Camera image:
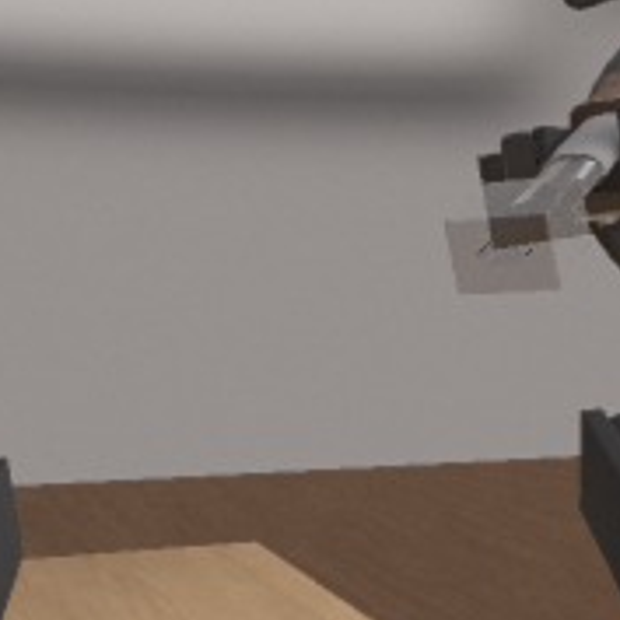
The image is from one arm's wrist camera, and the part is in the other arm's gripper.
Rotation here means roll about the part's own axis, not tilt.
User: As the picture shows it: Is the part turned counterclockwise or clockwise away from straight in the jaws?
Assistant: Clockwise
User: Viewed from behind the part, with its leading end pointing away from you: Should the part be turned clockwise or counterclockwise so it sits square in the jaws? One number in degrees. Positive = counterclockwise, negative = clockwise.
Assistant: -5
